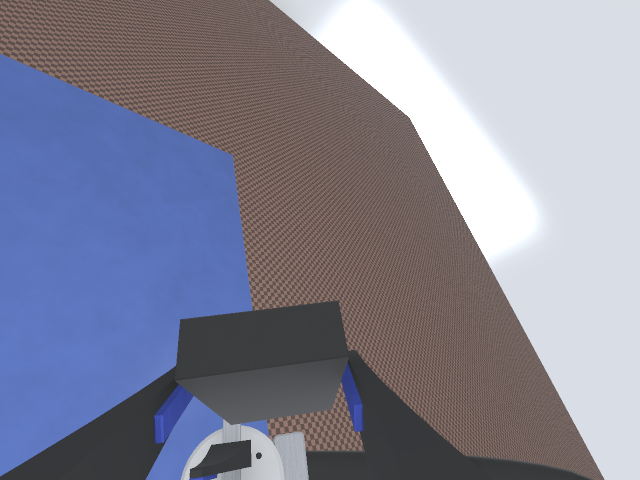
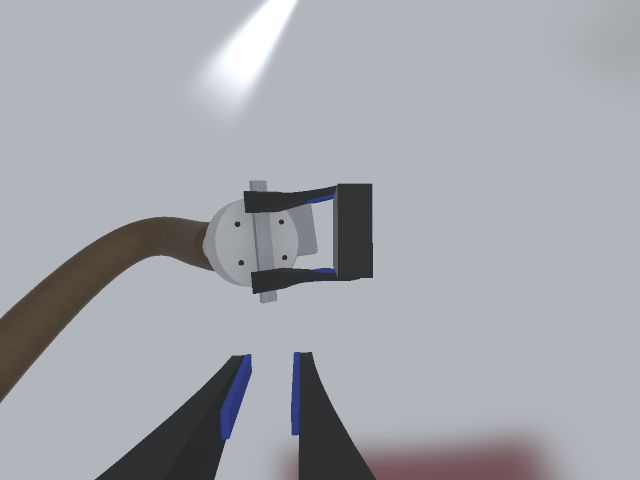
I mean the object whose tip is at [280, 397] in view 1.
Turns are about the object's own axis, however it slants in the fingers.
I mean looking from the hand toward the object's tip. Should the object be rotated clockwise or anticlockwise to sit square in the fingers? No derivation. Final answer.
Clockwise
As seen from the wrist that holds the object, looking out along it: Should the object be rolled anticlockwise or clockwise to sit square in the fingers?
Clockwise
